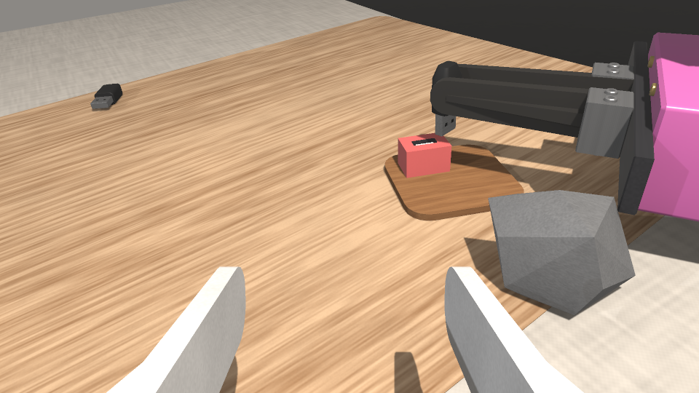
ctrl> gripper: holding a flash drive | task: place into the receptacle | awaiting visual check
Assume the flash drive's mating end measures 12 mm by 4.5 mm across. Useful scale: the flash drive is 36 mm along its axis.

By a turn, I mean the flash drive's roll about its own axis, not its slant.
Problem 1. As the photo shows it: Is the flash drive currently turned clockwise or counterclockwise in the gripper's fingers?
Clockwise
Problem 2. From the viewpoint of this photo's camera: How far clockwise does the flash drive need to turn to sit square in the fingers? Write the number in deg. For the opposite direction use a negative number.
-20
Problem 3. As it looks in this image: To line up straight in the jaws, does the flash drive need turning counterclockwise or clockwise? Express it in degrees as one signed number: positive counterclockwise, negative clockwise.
20
